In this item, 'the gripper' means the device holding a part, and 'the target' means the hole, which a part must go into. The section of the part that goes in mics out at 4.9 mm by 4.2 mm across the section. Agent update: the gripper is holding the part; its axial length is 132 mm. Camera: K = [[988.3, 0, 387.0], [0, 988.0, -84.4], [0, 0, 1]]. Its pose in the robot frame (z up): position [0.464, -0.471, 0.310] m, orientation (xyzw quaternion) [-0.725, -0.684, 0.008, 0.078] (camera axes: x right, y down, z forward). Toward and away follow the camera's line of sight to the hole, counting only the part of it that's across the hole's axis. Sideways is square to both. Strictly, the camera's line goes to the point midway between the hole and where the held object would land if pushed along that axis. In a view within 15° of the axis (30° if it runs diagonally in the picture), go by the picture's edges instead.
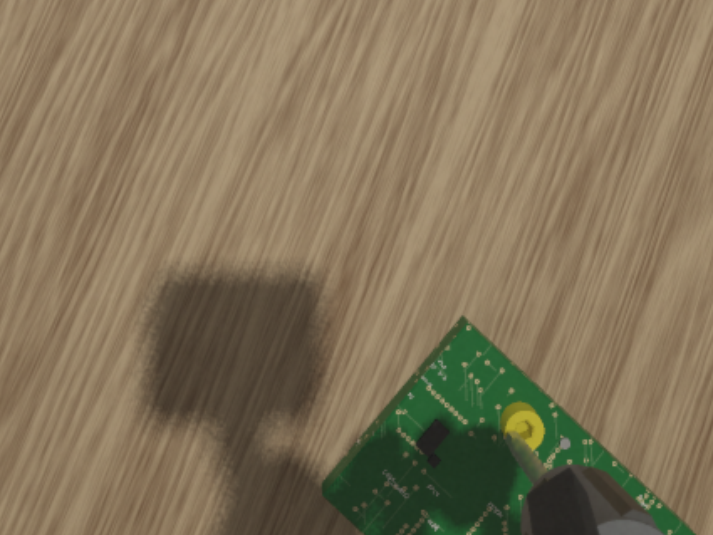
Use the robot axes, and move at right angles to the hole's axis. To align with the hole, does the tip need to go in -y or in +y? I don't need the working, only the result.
+y
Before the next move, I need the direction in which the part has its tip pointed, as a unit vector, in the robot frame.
[0.19, 0.06, -0.98]
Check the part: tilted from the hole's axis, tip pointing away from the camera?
yes
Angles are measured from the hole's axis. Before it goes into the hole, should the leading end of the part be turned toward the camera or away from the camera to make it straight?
toward
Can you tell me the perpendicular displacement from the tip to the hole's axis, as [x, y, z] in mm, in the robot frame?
[-0.8, 4.1, 0.0]
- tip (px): [513, 439]
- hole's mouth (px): [524, 431]
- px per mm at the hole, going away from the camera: 3.6
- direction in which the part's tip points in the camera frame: [-0.02, 0.31, 0.95]
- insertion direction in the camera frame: [-0.10, 0.12, 0.99]
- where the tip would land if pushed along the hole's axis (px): [511, 436]
